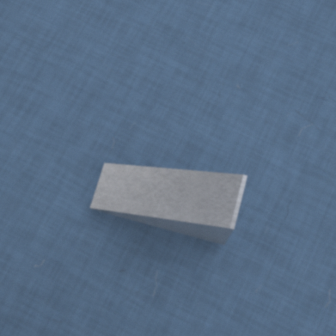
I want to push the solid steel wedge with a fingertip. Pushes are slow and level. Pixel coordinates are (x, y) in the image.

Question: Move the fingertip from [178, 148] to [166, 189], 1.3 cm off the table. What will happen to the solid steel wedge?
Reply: It slides, and turns counterclockwise by about 25° (seen from above).

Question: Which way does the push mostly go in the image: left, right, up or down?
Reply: down
